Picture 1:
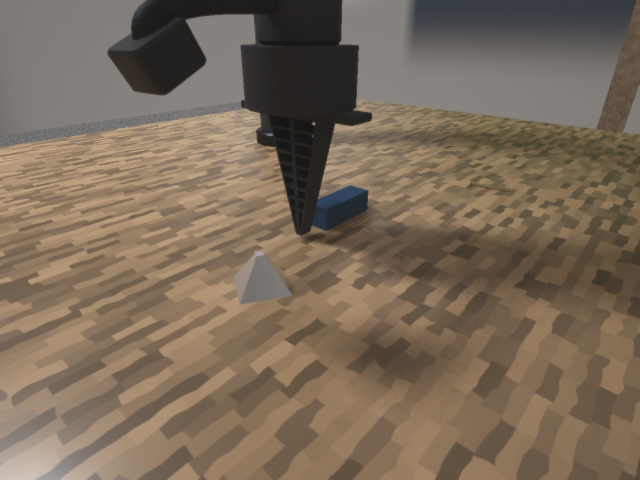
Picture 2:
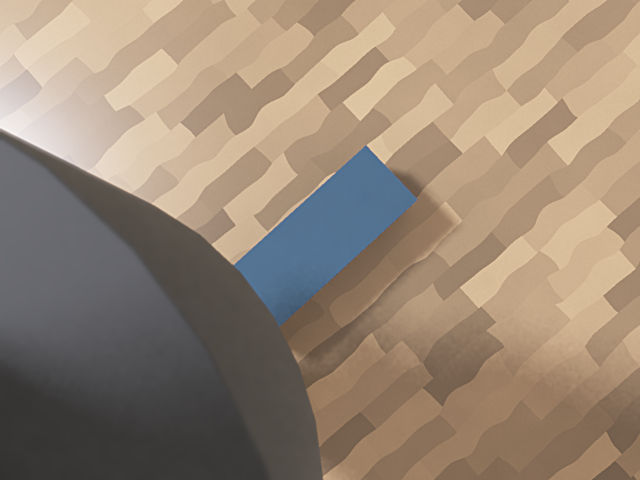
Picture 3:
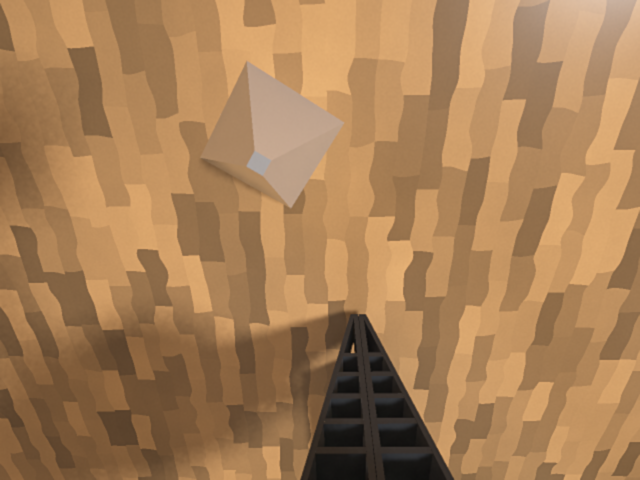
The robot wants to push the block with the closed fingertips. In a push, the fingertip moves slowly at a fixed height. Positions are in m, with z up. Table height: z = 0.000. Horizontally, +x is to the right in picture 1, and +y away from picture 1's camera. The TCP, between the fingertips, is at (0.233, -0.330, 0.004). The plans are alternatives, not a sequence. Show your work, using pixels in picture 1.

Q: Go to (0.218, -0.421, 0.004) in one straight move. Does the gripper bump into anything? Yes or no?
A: Path of the gripper's tip: (303, 232) to (276, 291)
Height above the table: 0.004 m to 0.004 m
After 0.058 m, a finger hits the steel pyramid at (279, 267).
Answer: Yes

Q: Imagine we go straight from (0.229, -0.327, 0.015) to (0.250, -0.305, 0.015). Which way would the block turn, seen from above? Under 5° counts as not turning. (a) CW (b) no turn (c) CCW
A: Center of mass: (339, 206)
Path: (297, 219) to (321, 209)
The line of the push goes through the center of mass.
That leaves almost no lever to turn it.
Answer: b

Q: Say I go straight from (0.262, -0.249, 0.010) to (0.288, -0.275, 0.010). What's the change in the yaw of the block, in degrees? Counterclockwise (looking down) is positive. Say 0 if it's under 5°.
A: Center of mass: (339, 206)
Path: (333, 193) to (359, 203)
Looking along the push, its line passes 0.023 m left of the center of mass.
Pushing on the left turns it clockwise.
Answer: -37

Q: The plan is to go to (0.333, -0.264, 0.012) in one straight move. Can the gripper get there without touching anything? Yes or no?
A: Path of the gripper's tip: (303, 232) to (403, 197)
Height above the table: 0.004 m to 0.012 m
After 0.016 m, a finger hits the block at (322, 207).
Answer: No

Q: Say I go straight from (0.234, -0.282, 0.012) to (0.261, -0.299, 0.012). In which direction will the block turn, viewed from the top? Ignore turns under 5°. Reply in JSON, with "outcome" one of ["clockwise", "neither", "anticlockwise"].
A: Center of mass: (339, 206)
Path: (305, 203) to (333, 210)
Looking along the push, its line passes 0.013 m right of the center of mass.
Pushing on the right turns it counterclockwise.
Answer: {"outcome": "anticlockwise"}
